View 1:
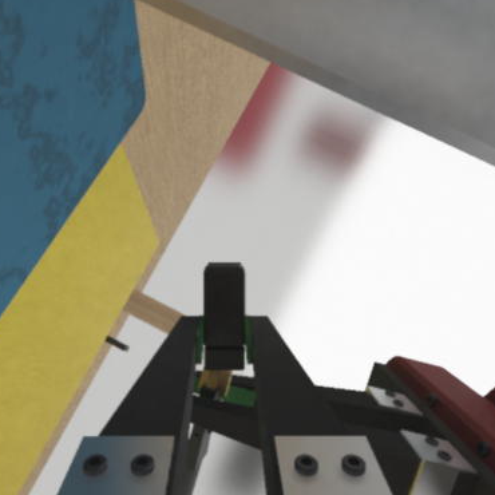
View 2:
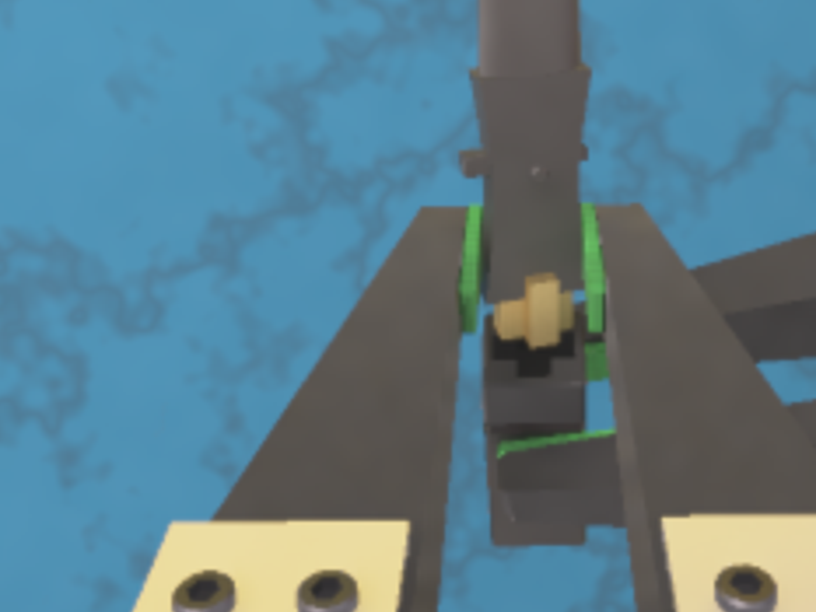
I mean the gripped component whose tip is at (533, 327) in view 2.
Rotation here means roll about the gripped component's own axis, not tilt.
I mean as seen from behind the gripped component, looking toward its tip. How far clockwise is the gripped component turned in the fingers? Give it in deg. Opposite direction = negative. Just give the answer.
-17
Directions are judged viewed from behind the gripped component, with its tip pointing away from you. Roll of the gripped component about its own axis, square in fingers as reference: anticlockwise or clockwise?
Anticlockwise
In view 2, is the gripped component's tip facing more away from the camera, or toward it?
Away
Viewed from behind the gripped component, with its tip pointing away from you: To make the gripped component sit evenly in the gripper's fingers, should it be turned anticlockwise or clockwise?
Clockwise
